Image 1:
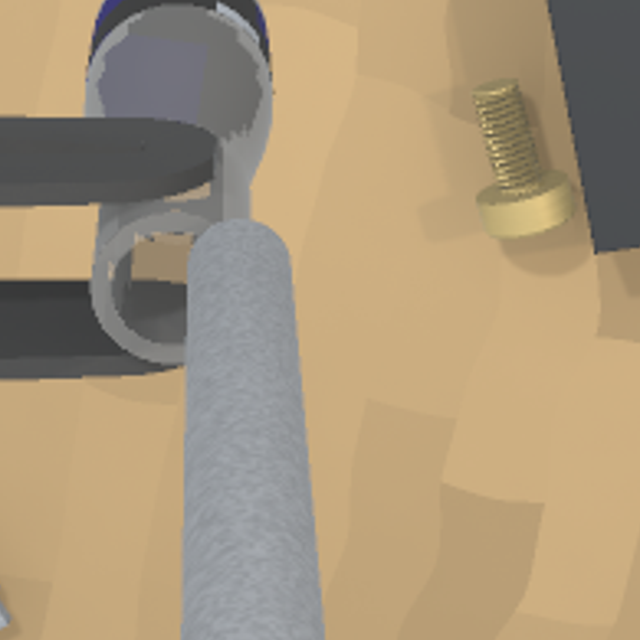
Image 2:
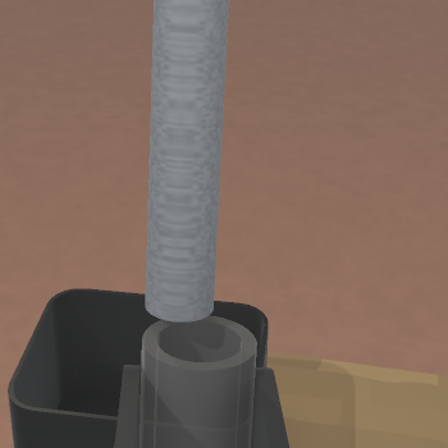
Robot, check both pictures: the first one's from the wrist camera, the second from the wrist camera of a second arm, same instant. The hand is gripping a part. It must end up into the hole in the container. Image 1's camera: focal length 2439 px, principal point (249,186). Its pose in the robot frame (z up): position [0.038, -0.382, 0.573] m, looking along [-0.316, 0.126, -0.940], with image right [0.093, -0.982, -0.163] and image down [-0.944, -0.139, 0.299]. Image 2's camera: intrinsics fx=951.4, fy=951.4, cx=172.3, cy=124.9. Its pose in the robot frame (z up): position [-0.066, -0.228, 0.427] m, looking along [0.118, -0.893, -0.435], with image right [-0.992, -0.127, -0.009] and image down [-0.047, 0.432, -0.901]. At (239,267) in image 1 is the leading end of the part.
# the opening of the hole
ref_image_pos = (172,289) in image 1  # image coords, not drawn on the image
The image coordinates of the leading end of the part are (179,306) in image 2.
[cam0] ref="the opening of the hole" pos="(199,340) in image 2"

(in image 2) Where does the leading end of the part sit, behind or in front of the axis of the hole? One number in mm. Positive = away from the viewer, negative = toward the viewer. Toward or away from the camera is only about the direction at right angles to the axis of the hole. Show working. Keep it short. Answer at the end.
Image 2: tip at (179,306), hole at (199,340)
Image 1: tip at (239,267), hole at (172,289)
Let g be the gap along the axis, d the offset away from image 2's camera, and s the offset to the right in image 2
s ≈ -3.3 mm
In image 2 it looks 5.2 mm out along the axis: 0.88 g + 0.47 d + 0.01 s = 5.2
In image 1 it looks 6.9 mm across the axis (right is positive): 1.0 d + 0.04 s = 6.9
Solving: g = 2.2 mm, d = 7.0 mm
So: +7.0
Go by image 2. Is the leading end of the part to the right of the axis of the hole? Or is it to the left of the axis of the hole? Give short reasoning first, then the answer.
Tip at (179,306), hole at (199,340)
Gap along the axis ≈ 2.1 mm
Pushed straight in, it lands at (178,318)
Its miss has a component of 21.6 px to the left
Scale that way ≈ 6.44 px/mm
Offset = 21.6 / 6.44 = 3.4 mm
So: Left
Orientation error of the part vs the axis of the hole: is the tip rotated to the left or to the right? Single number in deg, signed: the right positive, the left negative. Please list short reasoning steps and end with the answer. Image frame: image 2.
Tip at (179,306)
30 mm back along its center line: (186,123)
If it were straight, that would be at (186,123)
The difference has a component of 0.0 px to the left
At about 6.67 px/mm, that's 0.0 / 6.67 = 0.0 mm
Its back end leans asin(0.0 / 30) = 0° that way
So: 0
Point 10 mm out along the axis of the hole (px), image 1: (171,326)
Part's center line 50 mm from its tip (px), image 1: (247,482)
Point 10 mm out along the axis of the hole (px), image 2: (202,280)
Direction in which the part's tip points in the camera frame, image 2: [-0.03, 0.96, 0.27]
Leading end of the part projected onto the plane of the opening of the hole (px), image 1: (239,259)
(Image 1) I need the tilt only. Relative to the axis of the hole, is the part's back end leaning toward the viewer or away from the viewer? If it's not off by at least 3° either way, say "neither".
neither
